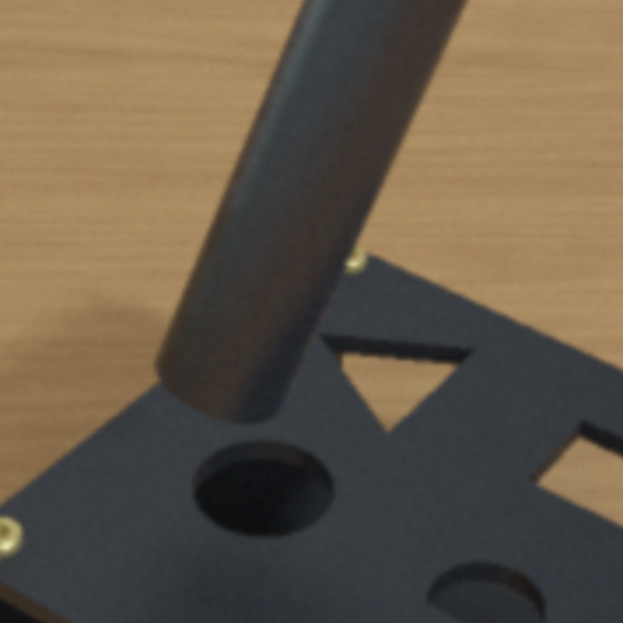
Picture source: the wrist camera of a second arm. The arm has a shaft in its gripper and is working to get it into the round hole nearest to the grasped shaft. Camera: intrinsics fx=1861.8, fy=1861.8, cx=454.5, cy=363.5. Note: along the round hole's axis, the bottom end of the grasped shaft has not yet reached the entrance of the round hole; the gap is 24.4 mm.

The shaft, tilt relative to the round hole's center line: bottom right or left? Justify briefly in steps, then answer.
Bottom at (219,382)
50 mm back along its center line: (347,87)
If it were straight, that would be at (225,85)
The difference has a component of 123.0 px right
At about 7.65 px/mm, that's 123.0 / 7.65 = 16.1 mm
Its upper end leans asin(16.1 / 50) = 19° that way, so its bottom points left
Final answer: Left
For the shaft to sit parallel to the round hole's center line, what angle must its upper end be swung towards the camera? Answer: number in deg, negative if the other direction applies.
8
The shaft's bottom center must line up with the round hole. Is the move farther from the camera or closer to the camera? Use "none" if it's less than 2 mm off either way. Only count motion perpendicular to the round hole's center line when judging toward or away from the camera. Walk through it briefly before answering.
Bottom at (219,382), round hole at (263,487)
Gap along the axis ≈ 24.4 mm
Pushed straight in, it lands at (216,502)
Its miss has a component of 16.4 px closer to the camera
Scale that way ≈ 4.45 px/mm
Offset = 16.4 / 4.45 = 3.7 mm
Final answer: Farther
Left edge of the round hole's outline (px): (191,485)
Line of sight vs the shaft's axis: 59°
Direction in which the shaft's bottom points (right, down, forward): [-0.40, 0.79, 0.46]
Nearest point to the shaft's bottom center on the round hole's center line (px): (268,367)
